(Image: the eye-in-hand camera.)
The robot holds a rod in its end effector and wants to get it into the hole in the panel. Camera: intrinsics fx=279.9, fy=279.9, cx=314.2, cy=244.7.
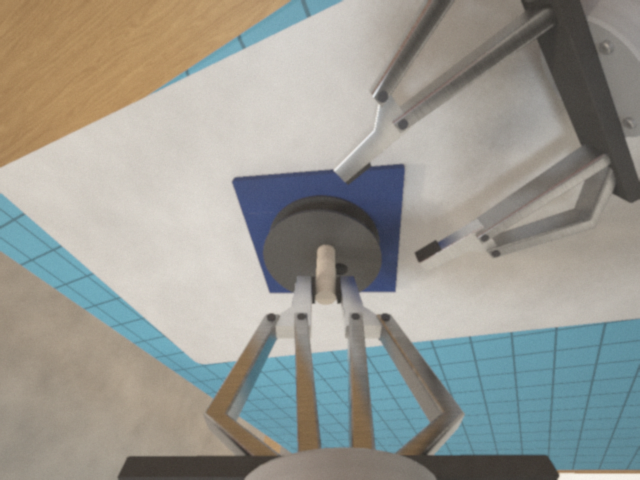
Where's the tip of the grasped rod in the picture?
(326, 251)
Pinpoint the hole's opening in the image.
(339, 269)
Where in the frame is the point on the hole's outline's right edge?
(348, 270)
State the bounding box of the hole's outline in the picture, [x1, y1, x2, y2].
[331, 263, 348, 275]
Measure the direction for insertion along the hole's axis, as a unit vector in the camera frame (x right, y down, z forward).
[0.10, -0.63, 0.77]
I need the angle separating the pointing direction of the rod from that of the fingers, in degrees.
7 deg
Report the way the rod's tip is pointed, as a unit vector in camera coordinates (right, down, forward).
[0.04, -0.61, 0.79]
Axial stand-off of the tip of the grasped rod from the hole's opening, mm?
0.6 mm
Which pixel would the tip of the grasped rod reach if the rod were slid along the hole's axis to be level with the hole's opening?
(326, 251)
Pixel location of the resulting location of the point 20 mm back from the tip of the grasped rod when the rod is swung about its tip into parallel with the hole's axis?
(324, 270)
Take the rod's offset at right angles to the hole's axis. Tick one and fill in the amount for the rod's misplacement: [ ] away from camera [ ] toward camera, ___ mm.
Toward camera, 17.2 mm
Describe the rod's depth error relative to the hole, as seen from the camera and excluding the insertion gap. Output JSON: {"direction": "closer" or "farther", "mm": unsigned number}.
{"direction": "closer", "mm": 17.2}
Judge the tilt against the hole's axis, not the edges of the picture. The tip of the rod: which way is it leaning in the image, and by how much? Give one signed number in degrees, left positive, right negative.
3°
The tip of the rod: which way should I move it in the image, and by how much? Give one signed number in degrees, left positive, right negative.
-3°
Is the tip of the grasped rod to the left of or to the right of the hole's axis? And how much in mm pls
Left, 10.9 mm
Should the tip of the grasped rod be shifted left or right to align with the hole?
Right
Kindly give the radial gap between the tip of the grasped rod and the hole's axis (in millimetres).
20.4 mm
